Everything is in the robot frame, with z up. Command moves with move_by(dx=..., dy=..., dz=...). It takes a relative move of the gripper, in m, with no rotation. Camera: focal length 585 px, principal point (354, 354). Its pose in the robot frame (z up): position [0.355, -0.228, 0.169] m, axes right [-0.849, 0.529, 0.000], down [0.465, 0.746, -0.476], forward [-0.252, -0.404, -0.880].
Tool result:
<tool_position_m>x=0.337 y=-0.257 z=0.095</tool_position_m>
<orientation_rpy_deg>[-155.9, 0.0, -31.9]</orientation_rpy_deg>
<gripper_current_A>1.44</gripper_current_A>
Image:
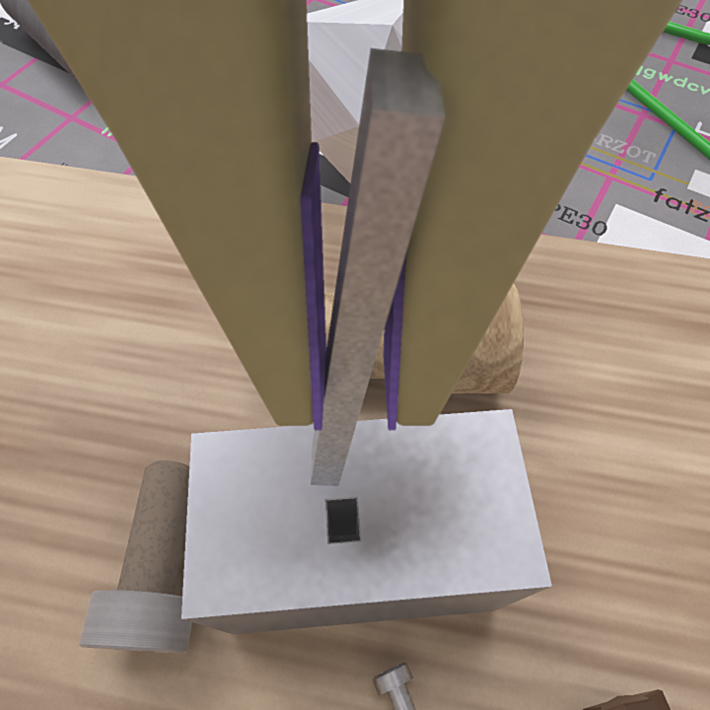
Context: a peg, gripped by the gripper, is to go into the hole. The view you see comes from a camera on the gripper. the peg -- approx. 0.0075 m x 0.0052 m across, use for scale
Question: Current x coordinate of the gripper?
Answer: 0.337 m
